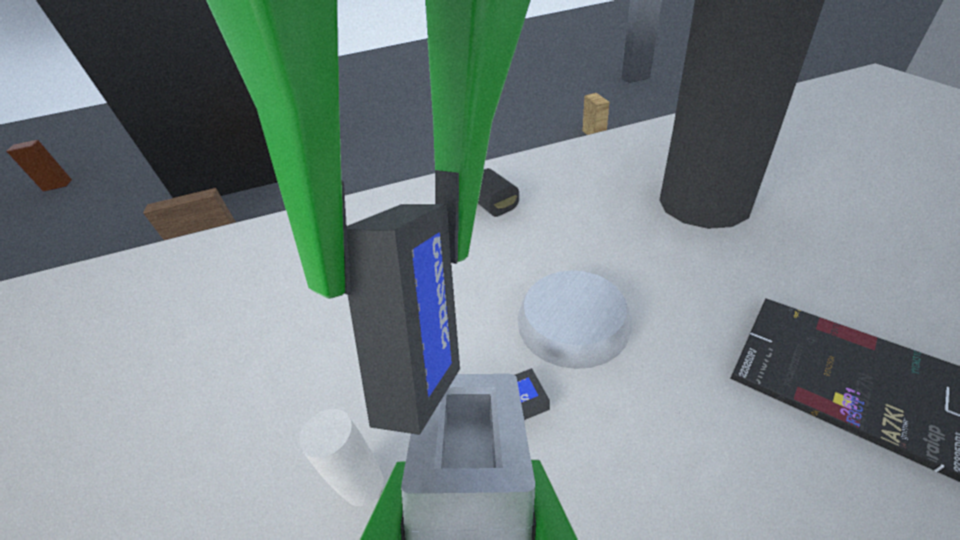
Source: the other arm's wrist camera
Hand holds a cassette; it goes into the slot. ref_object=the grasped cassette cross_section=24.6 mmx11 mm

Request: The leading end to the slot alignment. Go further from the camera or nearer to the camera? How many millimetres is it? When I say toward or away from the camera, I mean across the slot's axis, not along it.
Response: further, 1.5 mm

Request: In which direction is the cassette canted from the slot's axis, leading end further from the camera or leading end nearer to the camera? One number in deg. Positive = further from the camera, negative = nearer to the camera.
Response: -3.0

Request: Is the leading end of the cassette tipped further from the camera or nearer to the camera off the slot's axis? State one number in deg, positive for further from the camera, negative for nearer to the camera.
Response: -3.0

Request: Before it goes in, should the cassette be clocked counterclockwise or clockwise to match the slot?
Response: counterclockwise

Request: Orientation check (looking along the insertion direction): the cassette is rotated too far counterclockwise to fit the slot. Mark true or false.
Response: False

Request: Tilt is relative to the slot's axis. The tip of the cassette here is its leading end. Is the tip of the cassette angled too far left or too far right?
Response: Too far right

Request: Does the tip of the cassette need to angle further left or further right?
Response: Further left
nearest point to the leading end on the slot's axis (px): (468, 389)
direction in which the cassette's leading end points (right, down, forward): [0.06, 0.95, 0.32]
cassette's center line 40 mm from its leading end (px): (398, 218)
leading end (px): (419, 396)
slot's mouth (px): (468, 422)
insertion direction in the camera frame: [-0.01, 0.93, 0.36]
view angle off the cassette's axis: 56.8°

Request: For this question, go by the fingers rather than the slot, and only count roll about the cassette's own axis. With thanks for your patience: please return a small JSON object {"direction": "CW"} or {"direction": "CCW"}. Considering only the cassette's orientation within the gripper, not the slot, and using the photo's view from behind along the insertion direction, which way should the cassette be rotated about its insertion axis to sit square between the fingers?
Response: {"direction": "CW"}
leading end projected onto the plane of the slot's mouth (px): (421, 429)
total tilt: 4.7°
